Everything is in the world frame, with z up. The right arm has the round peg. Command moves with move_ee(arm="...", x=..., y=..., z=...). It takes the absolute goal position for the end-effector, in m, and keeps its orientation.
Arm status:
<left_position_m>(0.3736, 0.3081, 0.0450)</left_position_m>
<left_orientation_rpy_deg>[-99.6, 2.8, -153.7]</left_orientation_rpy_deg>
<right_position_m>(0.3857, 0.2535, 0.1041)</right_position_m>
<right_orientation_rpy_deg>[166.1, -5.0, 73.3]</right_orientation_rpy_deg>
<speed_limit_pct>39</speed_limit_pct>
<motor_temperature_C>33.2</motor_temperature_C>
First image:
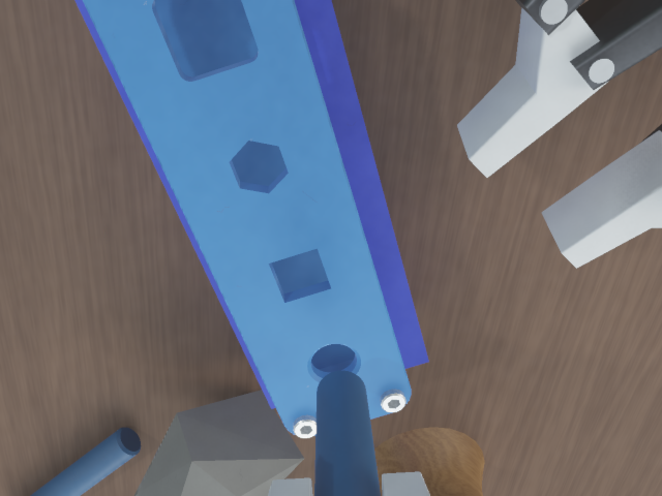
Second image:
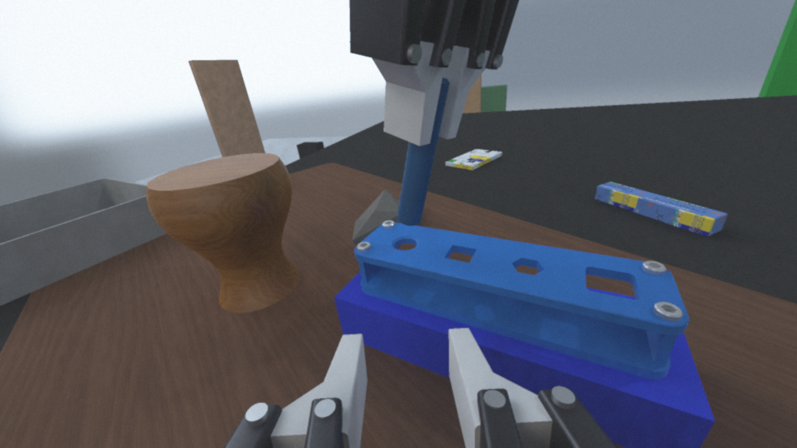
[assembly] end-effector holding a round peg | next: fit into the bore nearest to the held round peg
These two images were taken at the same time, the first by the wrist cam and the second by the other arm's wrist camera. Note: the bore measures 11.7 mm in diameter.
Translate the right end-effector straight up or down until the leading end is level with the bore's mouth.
move_ee(arm="right", x=0.3857, y=0.2535, z=0.0905)
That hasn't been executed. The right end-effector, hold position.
move_ee(arm="right", x=0.3857, y=0.2535, z=0.1041)
